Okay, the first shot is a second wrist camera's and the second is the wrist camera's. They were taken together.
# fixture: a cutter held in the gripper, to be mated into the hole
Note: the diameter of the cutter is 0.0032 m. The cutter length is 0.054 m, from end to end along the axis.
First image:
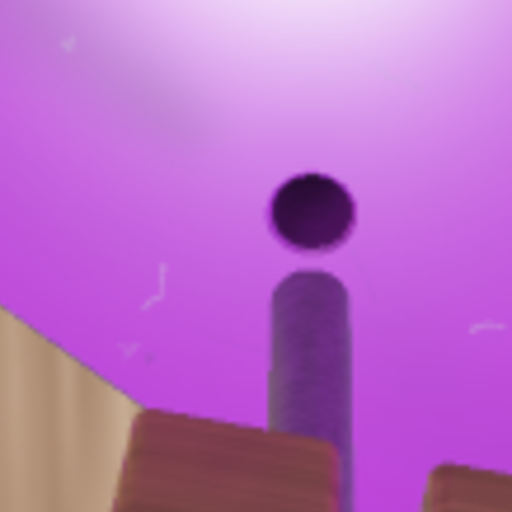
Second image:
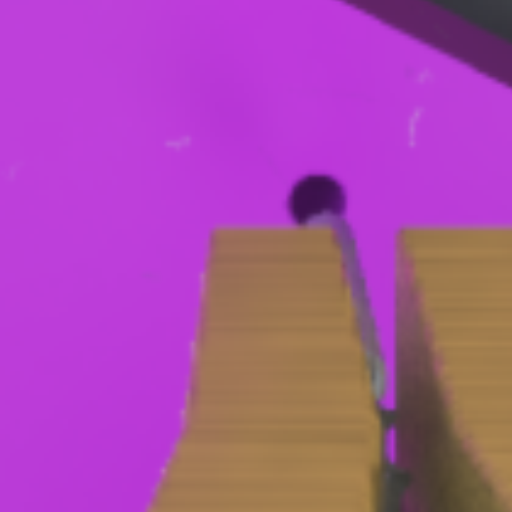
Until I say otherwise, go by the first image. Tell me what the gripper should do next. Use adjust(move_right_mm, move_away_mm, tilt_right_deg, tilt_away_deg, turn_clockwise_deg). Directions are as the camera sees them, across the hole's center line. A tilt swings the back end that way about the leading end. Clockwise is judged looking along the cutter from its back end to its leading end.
adjust(0.1, -0.1, 0, 0, 0)
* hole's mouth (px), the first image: [311, 214]
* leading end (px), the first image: [310, 301]
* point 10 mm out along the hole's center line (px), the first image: [312, 339]
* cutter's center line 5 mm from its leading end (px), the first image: [310, 368]
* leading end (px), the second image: [326, 238]
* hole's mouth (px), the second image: [318, 204]
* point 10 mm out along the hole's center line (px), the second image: [329, 256]
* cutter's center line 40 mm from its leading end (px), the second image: [383, 503]
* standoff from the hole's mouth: 7.0 mm
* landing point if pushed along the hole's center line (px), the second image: [319, 203]
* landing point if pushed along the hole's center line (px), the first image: [310, 215]
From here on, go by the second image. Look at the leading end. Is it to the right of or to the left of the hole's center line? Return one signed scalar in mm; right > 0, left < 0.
+0.1
